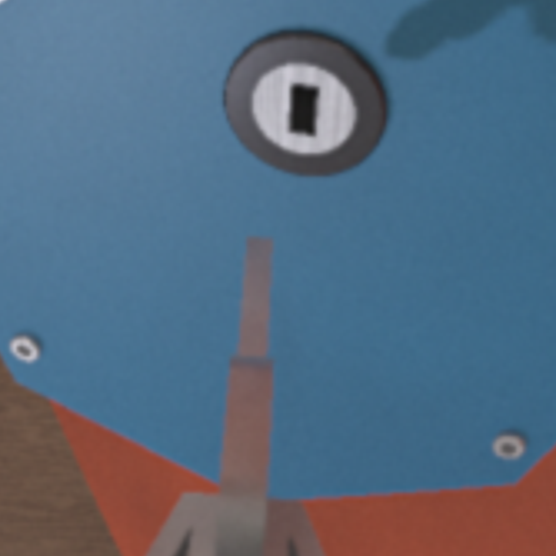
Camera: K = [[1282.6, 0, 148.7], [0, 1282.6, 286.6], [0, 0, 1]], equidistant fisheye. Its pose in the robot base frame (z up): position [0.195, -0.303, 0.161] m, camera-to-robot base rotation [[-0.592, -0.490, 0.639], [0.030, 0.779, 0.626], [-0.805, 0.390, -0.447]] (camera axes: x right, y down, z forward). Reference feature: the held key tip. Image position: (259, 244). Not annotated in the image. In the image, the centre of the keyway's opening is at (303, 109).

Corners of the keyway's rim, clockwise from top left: (290, 81), (319, 86), (315, 137), (287, 132)
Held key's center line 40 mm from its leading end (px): (239, 540)
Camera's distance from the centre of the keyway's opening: 15.4 cm
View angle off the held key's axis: 39 degrees
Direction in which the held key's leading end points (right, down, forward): [0.10, -0.65, 0.75]
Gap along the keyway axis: 22.4 mm
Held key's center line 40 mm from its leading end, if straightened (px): (152, 525)
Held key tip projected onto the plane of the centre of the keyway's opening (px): (300, 133)
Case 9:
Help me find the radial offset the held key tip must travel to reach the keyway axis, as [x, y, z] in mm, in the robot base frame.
[-0.2, -3.4, -0.1]
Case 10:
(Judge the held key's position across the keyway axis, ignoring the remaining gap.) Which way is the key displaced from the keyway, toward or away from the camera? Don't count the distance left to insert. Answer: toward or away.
away
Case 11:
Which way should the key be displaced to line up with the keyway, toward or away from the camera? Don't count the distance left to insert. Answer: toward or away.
toward
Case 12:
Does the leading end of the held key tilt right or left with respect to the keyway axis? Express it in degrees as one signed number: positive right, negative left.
-11
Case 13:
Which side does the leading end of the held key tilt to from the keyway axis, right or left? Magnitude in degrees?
Left, 11 degrees
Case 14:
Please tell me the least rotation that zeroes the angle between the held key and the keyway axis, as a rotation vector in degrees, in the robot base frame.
[1, 11, 0]
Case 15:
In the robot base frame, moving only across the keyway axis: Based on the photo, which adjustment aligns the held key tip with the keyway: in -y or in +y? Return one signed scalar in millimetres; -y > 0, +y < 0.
+3.4
